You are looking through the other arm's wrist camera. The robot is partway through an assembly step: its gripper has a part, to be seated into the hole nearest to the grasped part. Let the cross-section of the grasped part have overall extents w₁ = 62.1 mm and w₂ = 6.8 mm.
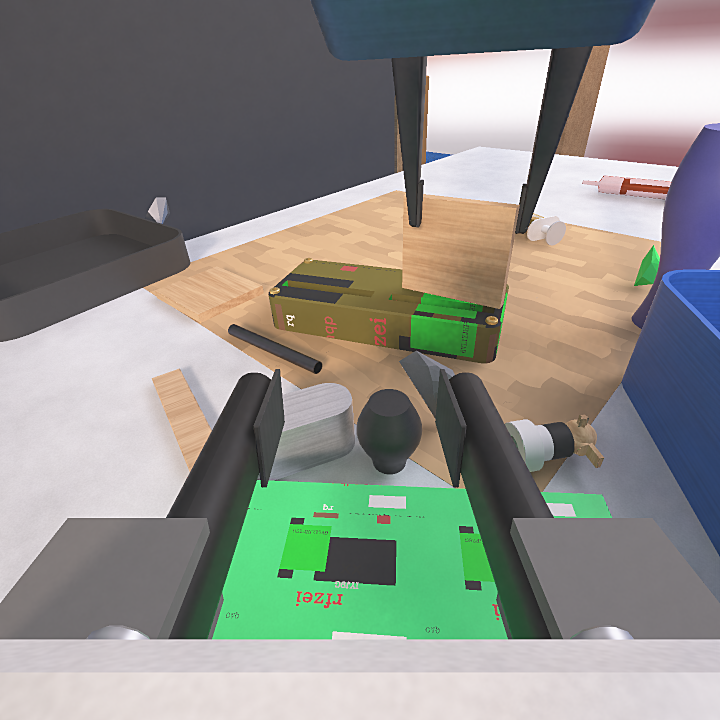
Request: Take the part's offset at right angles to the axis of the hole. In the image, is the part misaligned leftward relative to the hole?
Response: No
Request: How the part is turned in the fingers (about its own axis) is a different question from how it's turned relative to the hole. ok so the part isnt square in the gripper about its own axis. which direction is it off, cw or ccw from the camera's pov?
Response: cw
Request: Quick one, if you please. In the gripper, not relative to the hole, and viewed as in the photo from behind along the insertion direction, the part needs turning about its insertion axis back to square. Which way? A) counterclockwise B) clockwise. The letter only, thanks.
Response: A
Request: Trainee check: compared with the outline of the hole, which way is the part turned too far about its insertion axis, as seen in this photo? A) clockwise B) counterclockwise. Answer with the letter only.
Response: A
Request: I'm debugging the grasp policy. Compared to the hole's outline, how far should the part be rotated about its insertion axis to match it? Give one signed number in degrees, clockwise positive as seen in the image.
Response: -10.7°
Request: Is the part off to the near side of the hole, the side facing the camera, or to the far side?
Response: far
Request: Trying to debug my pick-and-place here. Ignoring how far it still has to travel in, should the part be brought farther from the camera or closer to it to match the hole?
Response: Closer
